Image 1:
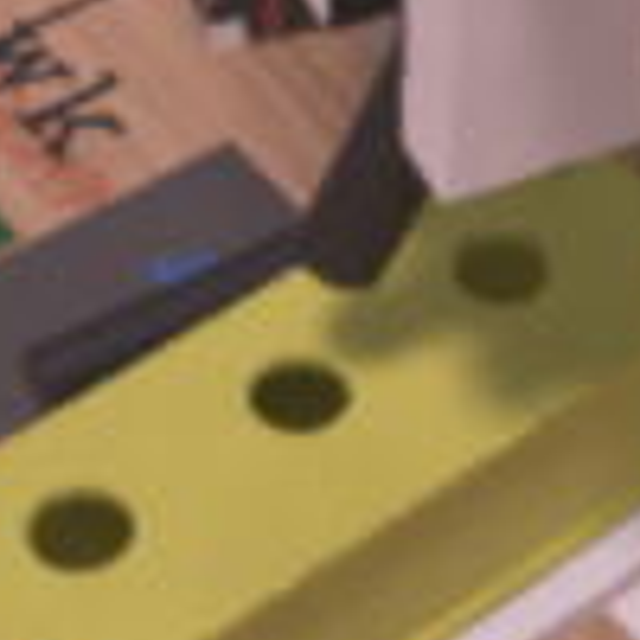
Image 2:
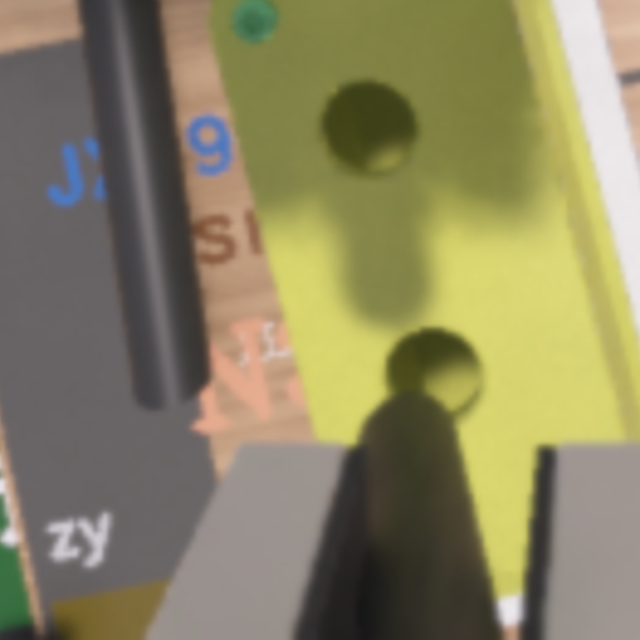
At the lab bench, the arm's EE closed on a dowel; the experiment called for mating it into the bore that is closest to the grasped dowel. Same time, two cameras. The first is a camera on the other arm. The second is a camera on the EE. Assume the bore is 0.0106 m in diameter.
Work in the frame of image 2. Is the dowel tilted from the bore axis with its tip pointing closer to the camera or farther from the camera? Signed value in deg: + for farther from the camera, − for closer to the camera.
20

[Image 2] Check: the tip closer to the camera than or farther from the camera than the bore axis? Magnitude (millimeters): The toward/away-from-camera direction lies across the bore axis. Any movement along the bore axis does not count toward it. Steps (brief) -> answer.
Image 2: tip at [407, 449], bore at [432, 378]
Image 1: tip at [339, 252], bore at [299, 390]
Let g be the gap along the axis, d the offset away from image 2's camera, and s the offset to the right in image 2
s ≈ -0.9 mm
In image 2 it looks 6.0 mm out along the axis: 0.53 g + 0.85 d = 6.0
In image 1 it looks 13.4 mm out along the axis: 0.64 g - 0.12 d - 0.76 s = 13.4
Solving: g = 19.0 mm, d = -4.8 mm
Final answer: 4.8 mm closer
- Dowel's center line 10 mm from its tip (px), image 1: [375, 187]
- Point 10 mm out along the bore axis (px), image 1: [297, 327]
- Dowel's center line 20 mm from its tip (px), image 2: [416, 520]
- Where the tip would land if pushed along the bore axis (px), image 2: [432, 334]
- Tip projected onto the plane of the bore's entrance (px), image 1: [342, 376]

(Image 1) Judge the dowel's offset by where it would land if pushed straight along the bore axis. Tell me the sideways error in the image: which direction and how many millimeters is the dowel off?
Right, 4.5 mm

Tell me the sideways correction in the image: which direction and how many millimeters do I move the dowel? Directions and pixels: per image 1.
Left, 4.5 mm
